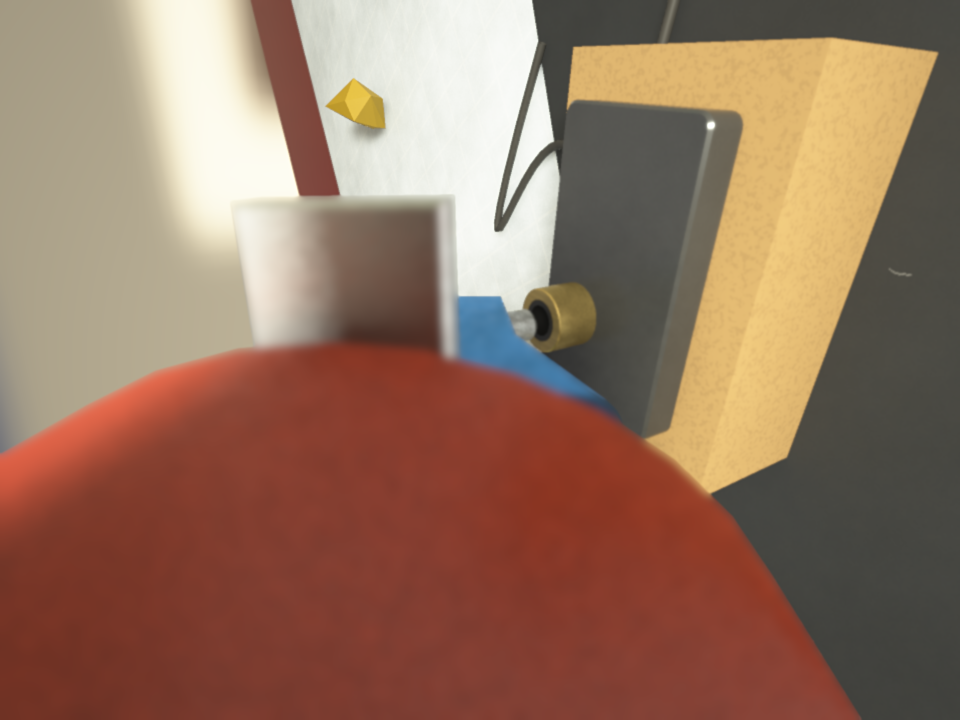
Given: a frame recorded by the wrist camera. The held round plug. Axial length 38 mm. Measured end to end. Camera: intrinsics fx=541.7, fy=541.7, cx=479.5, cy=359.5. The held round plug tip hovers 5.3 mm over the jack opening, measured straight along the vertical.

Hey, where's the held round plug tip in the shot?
(530, 323)

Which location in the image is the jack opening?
(539, 320)

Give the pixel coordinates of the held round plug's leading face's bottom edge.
(532, 334)

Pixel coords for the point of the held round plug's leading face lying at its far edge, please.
(524, 325)

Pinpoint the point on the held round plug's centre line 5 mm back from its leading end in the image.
(517, 326)

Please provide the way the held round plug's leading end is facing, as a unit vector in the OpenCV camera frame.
[0.88, -0.17, 0.44]

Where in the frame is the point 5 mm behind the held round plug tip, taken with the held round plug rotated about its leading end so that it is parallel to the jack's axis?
(517, 326)

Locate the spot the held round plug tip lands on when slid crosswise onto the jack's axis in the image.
(526, 323)

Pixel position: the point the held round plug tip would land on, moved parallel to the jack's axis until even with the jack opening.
(543, 321)

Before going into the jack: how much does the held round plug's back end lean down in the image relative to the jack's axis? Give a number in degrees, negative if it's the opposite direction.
-1.6

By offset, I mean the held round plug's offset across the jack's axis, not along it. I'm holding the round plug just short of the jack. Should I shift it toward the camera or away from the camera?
I should shift it away from the camera.

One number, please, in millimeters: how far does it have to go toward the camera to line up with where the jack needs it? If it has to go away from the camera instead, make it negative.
-2.0 mm
